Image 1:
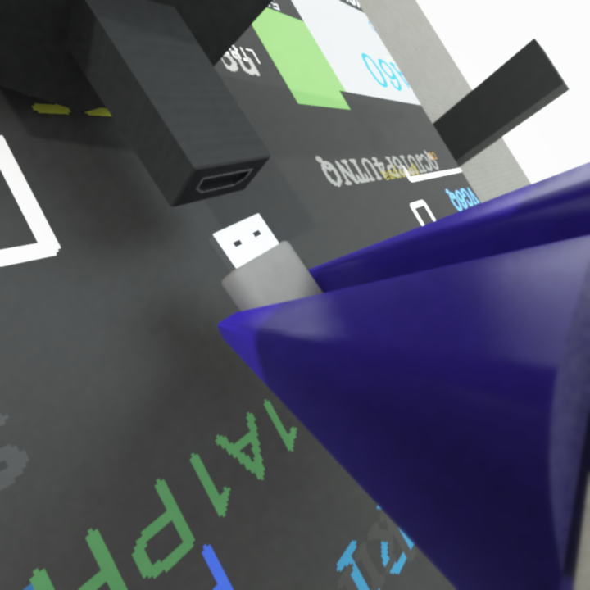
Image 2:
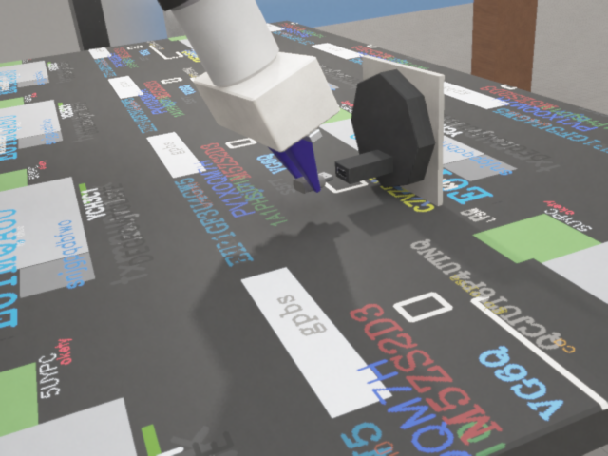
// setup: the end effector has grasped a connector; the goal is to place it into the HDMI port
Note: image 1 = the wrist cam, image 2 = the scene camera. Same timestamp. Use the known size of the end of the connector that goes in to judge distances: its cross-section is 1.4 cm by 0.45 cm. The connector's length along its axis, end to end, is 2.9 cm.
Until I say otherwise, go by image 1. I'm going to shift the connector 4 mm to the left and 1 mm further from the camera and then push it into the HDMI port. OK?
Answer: No. That move goes the wrong way. Tilt the connector's rear end 3 degrees nearer to the camera, pivoting on its tip. Twist it 5 degrees clockwise, as seen from its rear end. Move the connector 4 mm to the right and 1 mm further from the camera. Then guide it straight in.
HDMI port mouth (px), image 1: (223, 181)
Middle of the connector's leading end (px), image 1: (232, 227)
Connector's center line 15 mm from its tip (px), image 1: (269, 281)
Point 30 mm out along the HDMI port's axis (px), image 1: (294, 289)
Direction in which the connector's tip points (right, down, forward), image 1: [-0.56, -0.82, -0.06]
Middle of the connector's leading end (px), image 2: (328, 176)
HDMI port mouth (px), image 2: (342, 172)
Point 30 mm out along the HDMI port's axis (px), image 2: (310, 181)
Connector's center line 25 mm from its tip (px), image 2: (303, 185)
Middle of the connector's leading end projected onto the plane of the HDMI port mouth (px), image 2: (339, 173)
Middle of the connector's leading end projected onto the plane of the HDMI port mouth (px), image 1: (207, 188)
